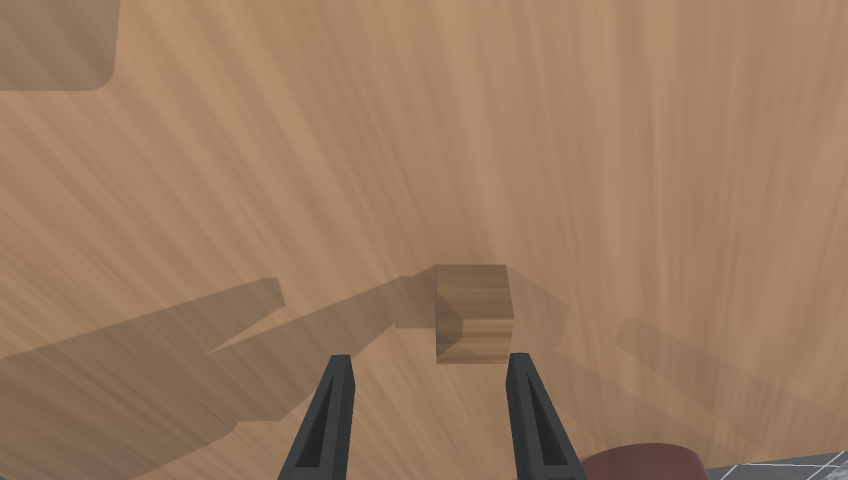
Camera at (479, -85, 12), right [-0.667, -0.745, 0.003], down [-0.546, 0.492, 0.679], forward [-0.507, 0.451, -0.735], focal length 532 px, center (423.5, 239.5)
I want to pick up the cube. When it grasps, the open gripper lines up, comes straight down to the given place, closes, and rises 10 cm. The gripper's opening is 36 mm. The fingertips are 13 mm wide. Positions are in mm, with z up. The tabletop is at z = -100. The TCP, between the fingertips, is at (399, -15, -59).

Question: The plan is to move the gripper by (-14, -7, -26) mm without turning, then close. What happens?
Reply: It's held firmly, and lifts cleanly.

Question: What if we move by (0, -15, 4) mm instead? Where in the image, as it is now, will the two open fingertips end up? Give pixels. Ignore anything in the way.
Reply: (400, 360) and (568, 358)

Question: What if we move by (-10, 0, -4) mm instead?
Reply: (384, 374) and (529, 373)
